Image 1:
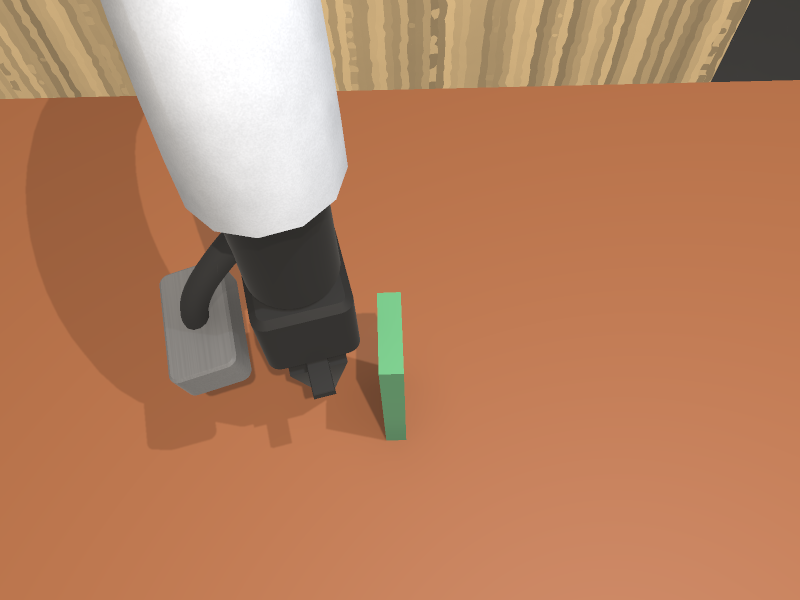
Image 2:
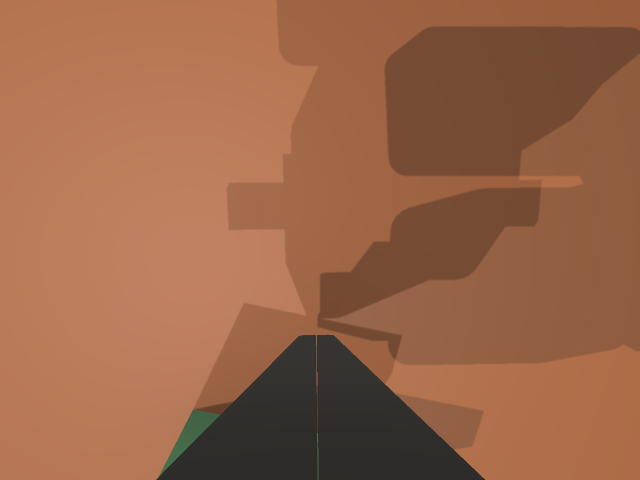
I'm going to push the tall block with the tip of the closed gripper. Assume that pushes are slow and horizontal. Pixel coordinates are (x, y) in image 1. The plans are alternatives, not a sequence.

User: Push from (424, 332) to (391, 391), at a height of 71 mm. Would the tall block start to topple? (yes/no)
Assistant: yes

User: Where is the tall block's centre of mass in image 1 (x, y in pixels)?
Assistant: (392, 373)

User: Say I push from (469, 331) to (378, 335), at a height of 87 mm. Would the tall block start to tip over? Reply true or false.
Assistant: true
